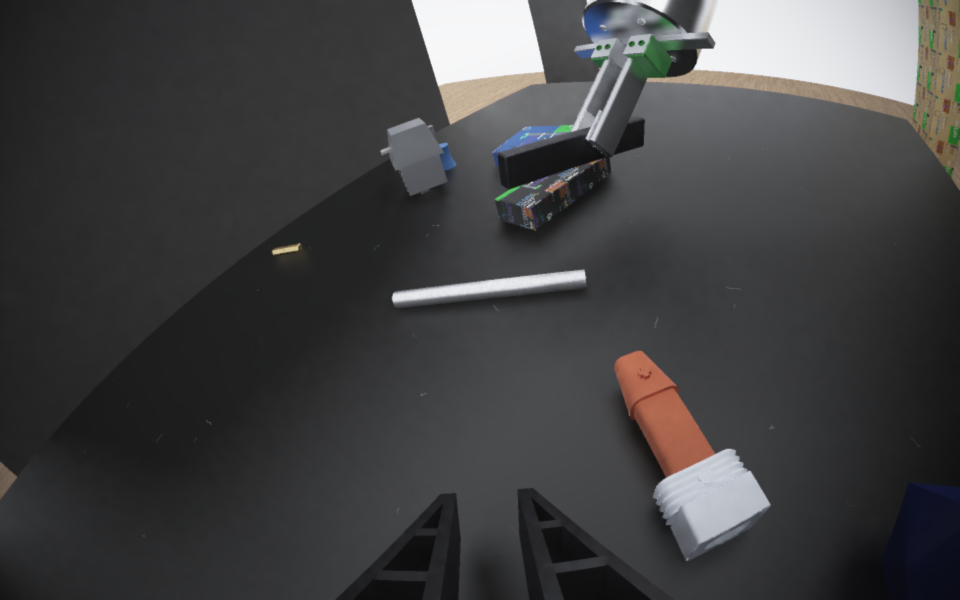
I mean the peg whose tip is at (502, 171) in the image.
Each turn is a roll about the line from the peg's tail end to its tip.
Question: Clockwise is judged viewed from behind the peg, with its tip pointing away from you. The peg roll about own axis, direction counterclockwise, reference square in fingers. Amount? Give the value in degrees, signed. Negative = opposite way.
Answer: 11.0
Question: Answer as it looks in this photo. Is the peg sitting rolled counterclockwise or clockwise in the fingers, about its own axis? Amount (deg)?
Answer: 11.0° clockwise
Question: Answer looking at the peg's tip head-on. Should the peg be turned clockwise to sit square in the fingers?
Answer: No
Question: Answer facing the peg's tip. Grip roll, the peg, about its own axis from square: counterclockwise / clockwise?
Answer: Clockwise
